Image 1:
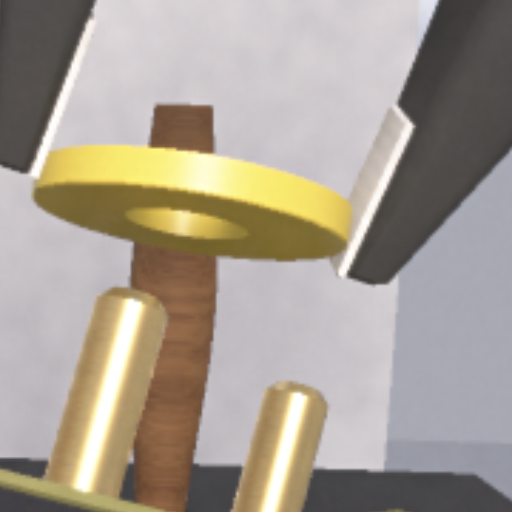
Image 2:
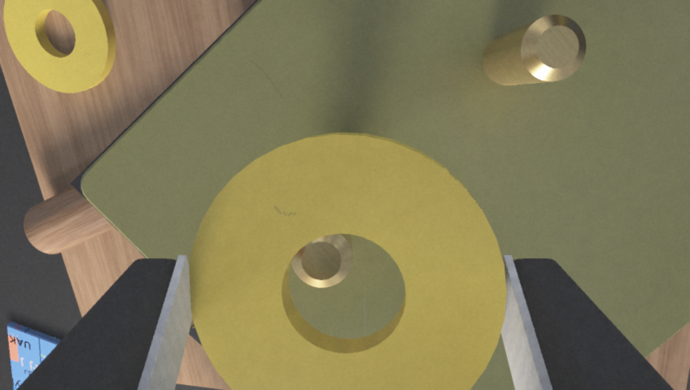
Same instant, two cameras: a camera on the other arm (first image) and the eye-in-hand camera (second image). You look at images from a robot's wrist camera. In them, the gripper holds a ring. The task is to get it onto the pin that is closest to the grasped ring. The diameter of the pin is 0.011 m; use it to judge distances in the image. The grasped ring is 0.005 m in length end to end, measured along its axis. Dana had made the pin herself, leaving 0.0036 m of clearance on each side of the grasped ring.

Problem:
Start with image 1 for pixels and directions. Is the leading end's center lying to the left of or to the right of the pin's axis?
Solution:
Right

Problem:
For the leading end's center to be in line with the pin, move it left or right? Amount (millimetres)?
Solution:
4.3 mm left

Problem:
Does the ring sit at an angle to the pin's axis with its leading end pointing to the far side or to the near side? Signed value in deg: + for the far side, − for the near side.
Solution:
2

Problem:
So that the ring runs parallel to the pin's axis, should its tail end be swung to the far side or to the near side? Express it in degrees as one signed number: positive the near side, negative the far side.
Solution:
-2

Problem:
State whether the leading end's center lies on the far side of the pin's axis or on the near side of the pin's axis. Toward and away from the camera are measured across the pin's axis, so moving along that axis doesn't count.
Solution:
Far side

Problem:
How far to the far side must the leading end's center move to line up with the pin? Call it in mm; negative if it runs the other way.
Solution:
-0.8

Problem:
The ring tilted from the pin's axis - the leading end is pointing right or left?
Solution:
Right
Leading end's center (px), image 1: (186, 224)
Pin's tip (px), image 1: (135, 294)
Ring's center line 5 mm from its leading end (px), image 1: (191, 191)
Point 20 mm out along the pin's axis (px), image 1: (171, 166)
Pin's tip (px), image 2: (321, 261)
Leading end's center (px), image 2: (346, 283)
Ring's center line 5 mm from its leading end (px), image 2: (343, 293)
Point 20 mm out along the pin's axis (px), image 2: (315, 299)
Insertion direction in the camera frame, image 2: [0.00, -0.16, 0.99]
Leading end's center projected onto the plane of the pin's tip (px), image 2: (346, 261)
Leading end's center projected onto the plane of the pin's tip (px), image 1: (164, 303)

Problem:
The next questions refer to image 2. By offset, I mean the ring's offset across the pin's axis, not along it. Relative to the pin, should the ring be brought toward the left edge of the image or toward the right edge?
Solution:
It should be brought toward the left edge.

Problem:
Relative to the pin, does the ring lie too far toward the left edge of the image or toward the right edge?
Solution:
It lies too far toward the right edge.
